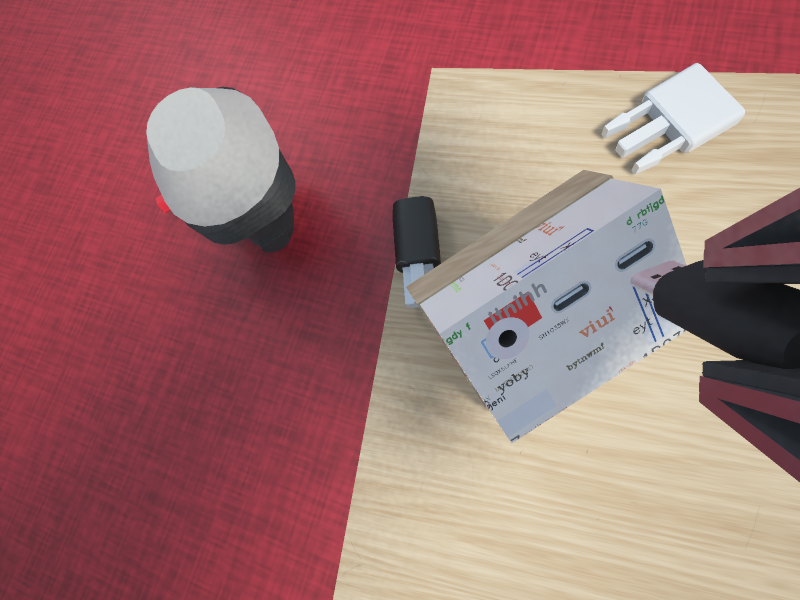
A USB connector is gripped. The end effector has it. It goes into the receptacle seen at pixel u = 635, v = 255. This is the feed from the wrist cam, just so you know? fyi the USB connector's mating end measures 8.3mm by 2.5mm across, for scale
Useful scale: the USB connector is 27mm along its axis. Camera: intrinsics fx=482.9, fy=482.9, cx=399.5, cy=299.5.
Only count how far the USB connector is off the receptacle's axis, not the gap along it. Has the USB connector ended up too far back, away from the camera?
No
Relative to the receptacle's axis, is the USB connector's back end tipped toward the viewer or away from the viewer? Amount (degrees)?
0°
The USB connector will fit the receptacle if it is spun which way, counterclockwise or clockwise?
counterclockwise
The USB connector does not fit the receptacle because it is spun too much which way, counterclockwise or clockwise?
clockwise
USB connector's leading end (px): (652,273)
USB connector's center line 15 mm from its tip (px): (729,307)
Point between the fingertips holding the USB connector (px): (748,321)
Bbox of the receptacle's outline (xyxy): [617, 241, 652, 269]
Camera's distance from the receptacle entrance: 11.3 cm
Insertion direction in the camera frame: [-0.21, -0.36, 0.91]
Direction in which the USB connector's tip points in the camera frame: [-0.21, -0.35, 0.91]
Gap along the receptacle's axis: 0.0211 m
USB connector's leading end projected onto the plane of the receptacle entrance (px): (581,241)
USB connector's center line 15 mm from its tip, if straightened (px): (729,307)
